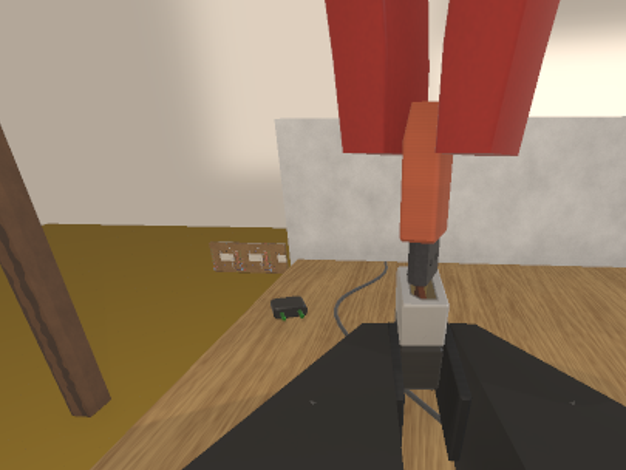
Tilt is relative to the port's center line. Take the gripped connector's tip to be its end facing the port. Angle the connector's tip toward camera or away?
away
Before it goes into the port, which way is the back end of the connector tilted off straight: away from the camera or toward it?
The back end is tilted 11° away from the camera.
